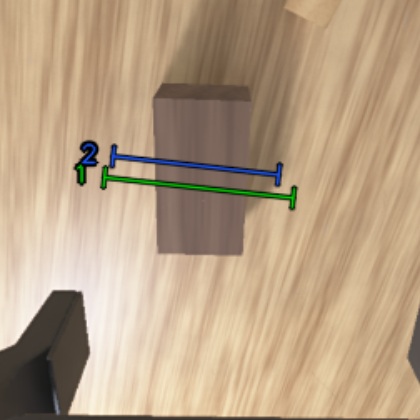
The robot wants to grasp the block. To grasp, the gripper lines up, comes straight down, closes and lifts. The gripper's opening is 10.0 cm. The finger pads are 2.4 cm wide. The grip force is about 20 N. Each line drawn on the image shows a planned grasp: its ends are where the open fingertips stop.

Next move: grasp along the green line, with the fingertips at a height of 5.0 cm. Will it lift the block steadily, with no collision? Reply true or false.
false
